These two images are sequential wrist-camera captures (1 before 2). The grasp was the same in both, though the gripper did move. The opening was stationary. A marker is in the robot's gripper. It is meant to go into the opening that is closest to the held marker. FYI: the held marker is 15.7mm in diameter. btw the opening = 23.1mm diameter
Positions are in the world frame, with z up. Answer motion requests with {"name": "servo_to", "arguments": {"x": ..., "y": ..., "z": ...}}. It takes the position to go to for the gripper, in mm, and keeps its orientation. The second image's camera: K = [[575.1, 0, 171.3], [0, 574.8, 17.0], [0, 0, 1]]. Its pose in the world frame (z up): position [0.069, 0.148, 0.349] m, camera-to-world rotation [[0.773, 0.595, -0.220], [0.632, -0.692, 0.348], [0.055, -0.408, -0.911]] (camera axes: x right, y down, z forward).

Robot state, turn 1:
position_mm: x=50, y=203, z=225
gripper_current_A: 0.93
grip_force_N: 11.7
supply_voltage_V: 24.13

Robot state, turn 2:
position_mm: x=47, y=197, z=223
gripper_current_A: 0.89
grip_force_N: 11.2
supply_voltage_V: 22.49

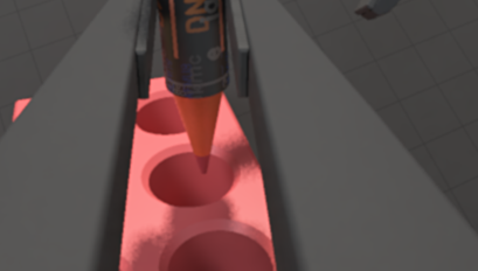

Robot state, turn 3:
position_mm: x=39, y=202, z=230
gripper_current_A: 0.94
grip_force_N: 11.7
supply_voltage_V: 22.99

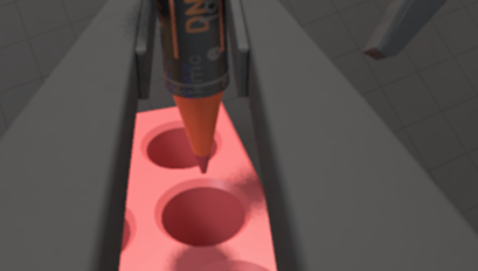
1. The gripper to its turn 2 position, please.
{"name": "servo_to", "arguments": {"x": 47, "y": 197, "z": 223}}
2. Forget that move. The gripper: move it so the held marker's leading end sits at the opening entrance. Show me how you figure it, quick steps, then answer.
Now at x=39, y=202, z=230
Move by x=6, y=-6, z=-11
x: 39 + 6 = 45
y: 202 - 6 = 196
z: 230 - 11 = 219
Answer: {"name": "servo_to", "arguments": {"x": 45, "y": 196, "z": 219}}
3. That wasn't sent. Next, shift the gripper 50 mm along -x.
{"name": "servo_to", "arguments": {"x": -11, "y": 202, "z": 230}}
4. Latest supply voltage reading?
22.99 V
